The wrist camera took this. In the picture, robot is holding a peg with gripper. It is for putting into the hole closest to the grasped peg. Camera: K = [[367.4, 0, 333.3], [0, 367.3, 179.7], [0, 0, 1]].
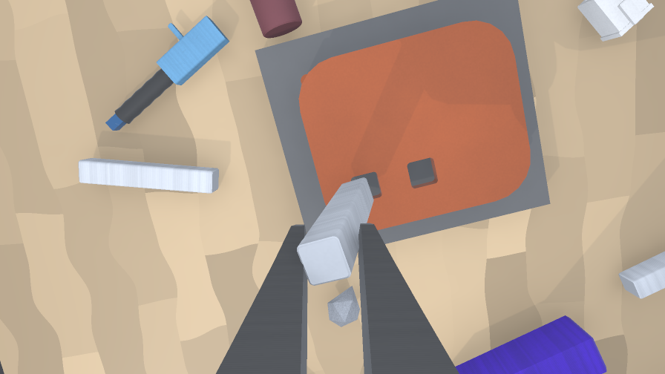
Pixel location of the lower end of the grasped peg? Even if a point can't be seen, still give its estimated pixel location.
(357, 193)
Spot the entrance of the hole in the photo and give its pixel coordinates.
(366, 187)
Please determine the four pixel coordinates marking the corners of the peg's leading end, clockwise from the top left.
(341, 185), (365, 178), (372, 201), (349, 207)
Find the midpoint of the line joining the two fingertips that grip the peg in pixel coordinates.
(332, 232)
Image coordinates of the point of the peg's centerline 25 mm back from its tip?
(347, 212)
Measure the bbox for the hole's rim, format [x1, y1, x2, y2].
[350, 171, 382, 203]
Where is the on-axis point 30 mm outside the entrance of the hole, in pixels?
(374, 205)
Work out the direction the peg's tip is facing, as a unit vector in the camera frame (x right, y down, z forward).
[0.19, -0.23, 0.95]
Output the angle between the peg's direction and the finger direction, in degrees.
47.5
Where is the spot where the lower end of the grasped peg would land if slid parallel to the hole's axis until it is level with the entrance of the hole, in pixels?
(356, 189)
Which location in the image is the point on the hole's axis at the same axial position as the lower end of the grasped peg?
(367, 190)
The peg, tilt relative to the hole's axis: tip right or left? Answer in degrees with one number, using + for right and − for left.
10.8
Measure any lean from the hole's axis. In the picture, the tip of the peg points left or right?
right
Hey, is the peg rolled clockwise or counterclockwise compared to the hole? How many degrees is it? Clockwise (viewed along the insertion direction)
4.9 degrees counterclockwise
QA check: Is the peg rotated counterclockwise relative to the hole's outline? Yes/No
Yes
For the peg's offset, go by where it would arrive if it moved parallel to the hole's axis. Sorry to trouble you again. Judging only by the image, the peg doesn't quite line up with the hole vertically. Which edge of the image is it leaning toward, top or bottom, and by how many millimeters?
Bottom, 1 mm
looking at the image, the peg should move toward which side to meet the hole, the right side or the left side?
the right side
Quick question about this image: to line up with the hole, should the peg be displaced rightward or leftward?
It should be displaced rightward.
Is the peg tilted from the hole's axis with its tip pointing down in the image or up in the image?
Up
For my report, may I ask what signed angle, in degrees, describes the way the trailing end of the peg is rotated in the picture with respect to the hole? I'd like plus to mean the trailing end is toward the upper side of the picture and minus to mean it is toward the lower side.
-3.2°
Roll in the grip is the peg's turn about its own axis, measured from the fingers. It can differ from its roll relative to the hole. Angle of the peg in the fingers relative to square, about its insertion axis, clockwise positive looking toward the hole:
-18.7°
